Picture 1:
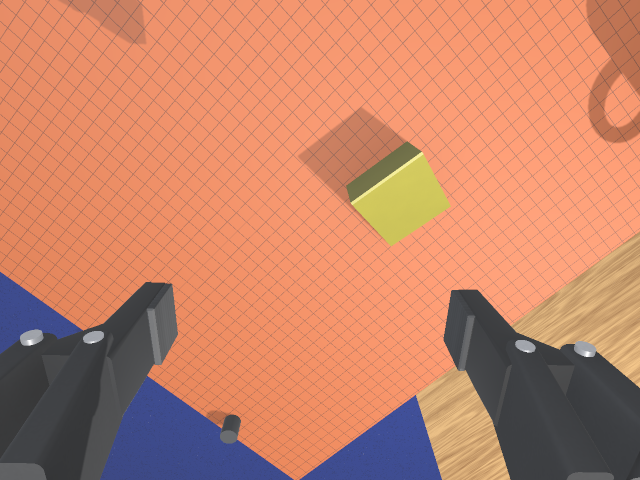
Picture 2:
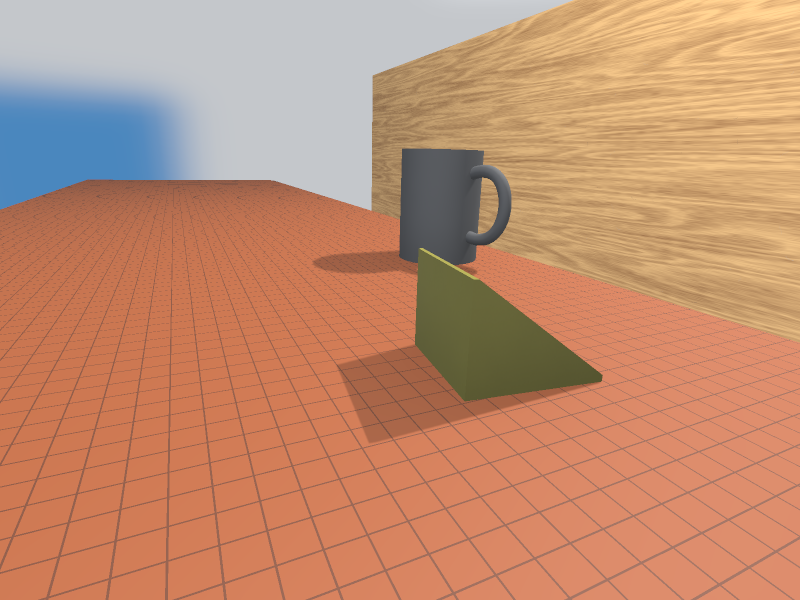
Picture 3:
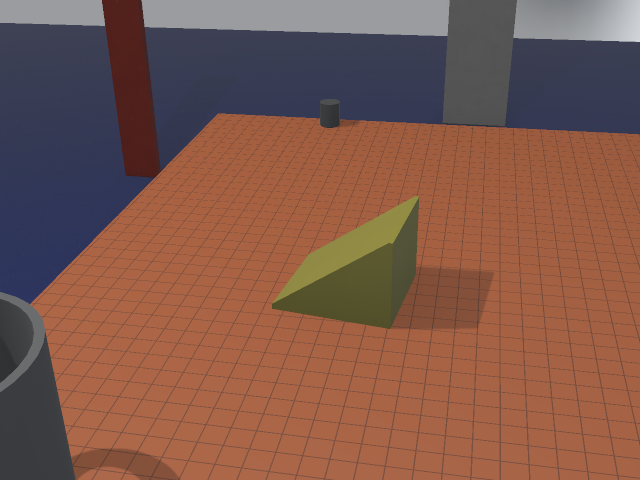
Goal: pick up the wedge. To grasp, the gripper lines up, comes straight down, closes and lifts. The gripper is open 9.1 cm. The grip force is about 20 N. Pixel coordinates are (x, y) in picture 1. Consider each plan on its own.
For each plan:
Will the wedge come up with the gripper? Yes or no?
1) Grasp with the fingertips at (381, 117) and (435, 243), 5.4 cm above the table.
No
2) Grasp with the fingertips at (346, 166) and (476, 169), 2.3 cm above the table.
No
